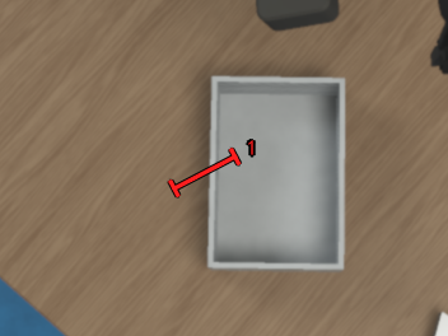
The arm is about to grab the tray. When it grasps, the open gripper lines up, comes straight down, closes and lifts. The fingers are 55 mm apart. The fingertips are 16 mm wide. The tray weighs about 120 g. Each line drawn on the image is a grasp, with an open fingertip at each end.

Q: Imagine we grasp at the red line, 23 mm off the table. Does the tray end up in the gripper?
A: Yes
